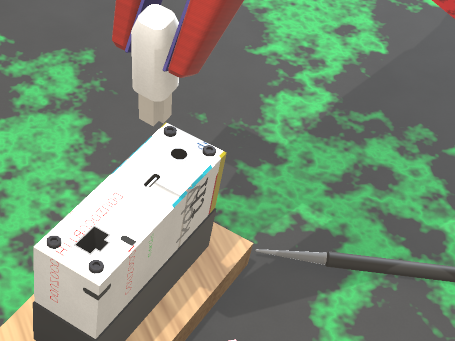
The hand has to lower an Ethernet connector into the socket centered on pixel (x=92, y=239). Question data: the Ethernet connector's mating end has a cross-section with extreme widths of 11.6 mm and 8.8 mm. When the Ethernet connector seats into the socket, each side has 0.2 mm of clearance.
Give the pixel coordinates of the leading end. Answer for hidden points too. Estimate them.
(155, 113)
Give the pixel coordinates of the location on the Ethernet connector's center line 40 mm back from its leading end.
(156, 33)
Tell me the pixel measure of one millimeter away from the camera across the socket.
2.0
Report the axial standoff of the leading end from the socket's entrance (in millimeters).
36 mm
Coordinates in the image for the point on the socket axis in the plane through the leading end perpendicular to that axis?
(96, 171)
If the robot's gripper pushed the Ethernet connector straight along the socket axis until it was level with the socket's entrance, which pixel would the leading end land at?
(147, 181)
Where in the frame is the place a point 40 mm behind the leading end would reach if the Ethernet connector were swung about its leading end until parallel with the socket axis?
(166, 20)
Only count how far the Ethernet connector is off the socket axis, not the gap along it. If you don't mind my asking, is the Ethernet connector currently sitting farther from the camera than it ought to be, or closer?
farther
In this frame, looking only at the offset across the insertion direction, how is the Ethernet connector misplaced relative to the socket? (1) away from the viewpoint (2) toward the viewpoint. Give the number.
1
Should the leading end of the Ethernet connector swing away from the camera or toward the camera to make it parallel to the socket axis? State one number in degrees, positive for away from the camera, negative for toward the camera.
-10
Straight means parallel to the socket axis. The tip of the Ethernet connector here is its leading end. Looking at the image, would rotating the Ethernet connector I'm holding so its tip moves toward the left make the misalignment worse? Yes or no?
No
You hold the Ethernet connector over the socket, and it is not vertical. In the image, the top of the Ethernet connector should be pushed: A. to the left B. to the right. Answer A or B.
B
